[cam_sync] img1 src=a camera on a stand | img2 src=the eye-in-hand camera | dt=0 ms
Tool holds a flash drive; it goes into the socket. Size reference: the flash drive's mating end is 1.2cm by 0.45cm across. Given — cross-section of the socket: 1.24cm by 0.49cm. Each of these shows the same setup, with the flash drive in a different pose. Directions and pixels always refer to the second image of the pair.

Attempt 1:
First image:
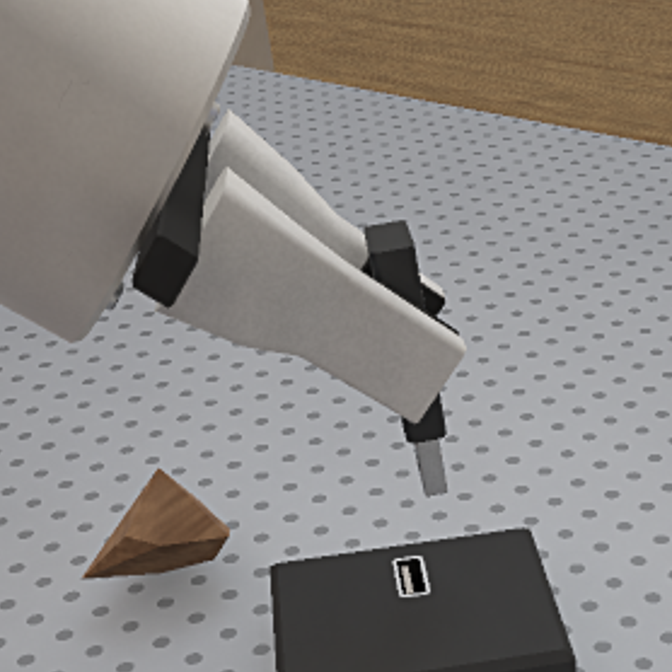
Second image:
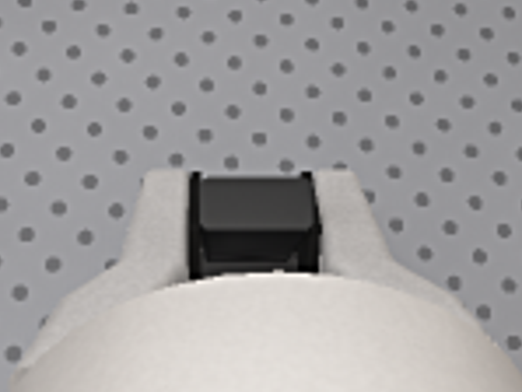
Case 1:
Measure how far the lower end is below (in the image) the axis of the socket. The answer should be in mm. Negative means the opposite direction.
-6.7
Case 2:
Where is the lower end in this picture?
(244, 252)

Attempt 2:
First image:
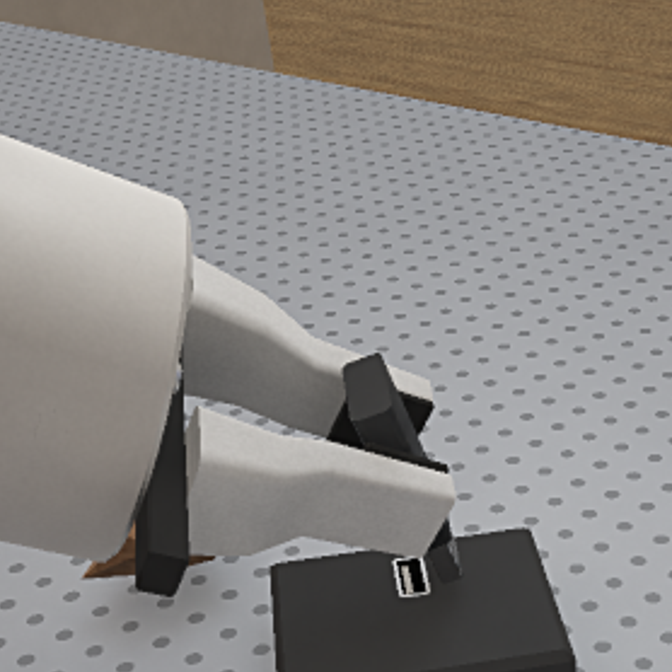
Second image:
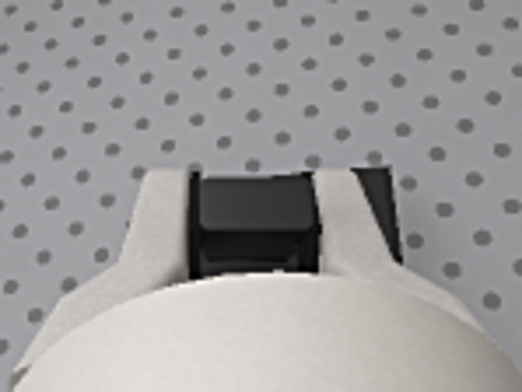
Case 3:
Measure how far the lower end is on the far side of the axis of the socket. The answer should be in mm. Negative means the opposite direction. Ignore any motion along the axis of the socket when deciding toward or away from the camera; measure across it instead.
+7.0
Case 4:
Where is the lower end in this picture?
(244, 252)

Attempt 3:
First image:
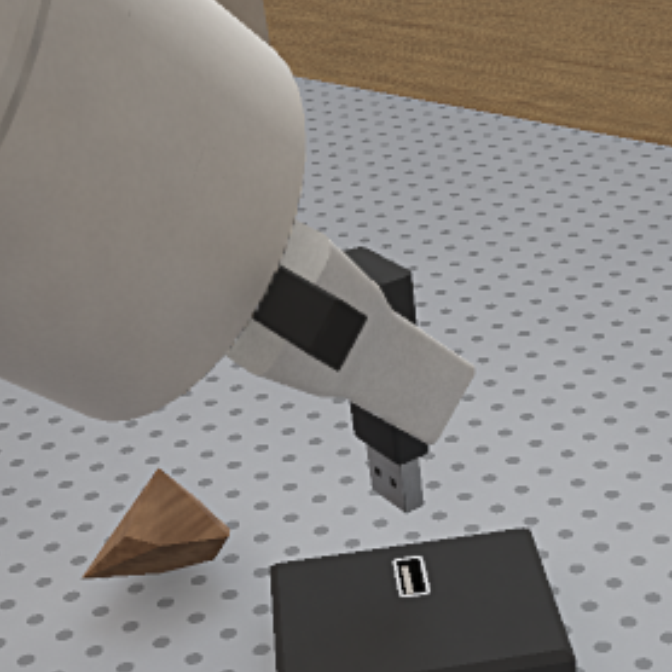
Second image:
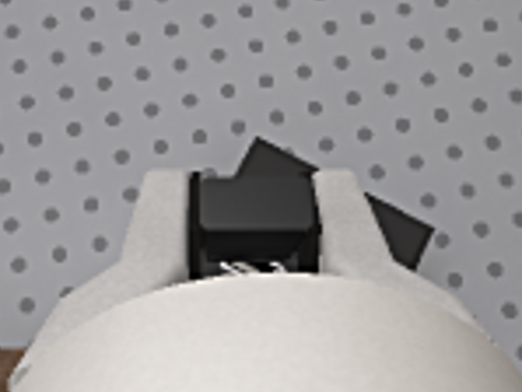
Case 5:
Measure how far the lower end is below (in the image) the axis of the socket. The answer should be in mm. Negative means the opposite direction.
-0.6
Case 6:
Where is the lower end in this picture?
(244, 252)

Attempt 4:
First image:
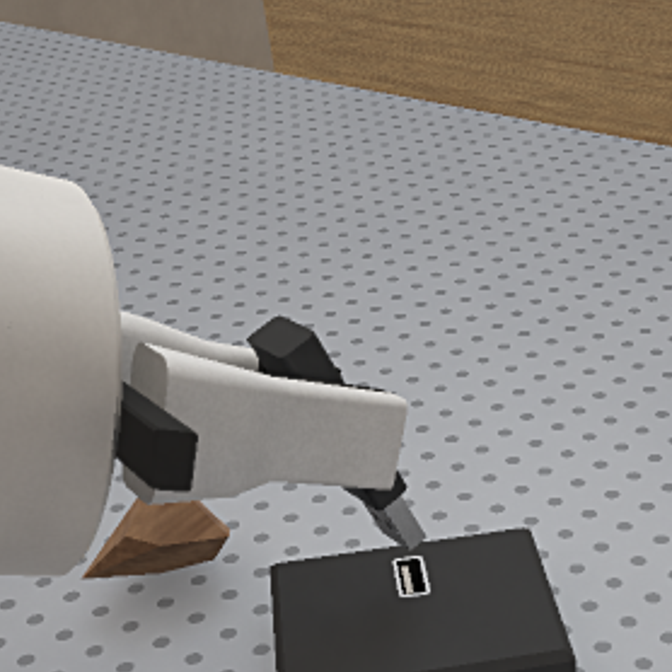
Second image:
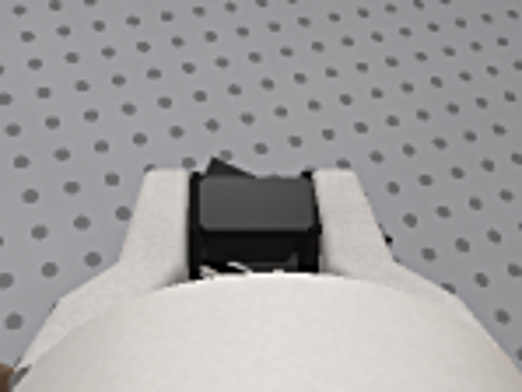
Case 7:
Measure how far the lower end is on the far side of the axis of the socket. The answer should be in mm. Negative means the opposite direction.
-0.6
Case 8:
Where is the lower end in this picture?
(244, 252)
